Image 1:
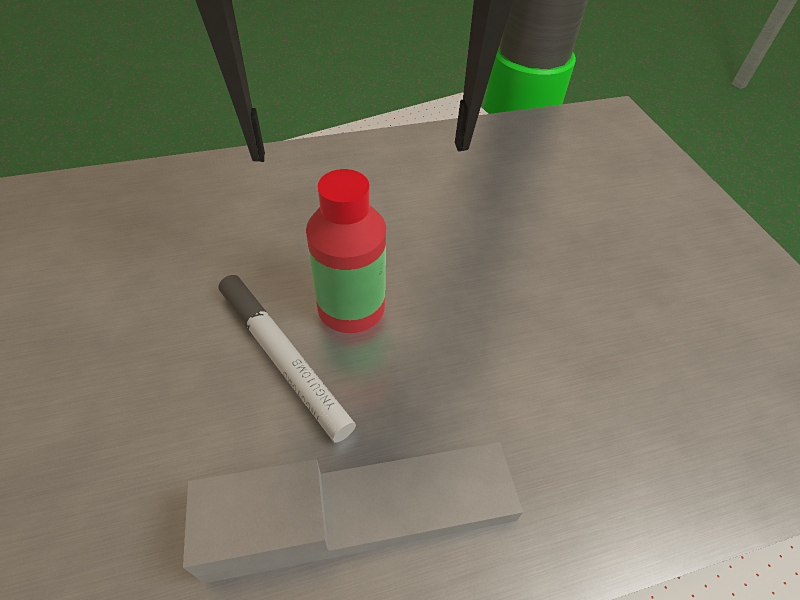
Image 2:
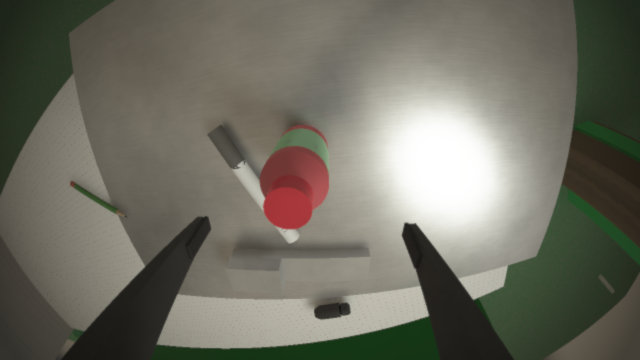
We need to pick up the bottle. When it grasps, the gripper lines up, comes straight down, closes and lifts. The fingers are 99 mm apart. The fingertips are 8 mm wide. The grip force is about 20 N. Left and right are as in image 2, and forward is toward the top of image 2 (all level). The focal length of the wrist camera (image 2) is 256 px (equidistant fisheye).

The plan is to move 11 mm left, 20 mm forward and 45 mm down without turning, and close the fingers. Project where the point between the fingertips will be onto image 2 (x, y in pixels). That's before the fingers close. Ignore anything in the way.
(290, 156)

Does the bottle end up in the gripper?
No

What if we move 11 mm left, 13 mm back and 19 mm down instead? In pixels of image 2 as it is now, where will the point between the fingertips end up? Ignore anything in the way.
(288, 226)

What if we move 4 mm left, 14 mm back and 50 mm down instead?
(303, 201)
